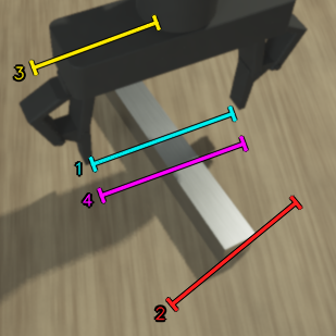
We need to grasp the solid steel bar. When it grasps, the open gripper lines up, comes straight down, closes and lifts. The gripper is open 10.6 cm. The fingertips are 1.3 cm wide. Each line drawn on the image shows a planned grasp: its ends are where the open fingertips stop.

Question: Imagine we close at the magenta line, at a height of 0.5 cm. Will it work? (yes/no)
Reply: yes
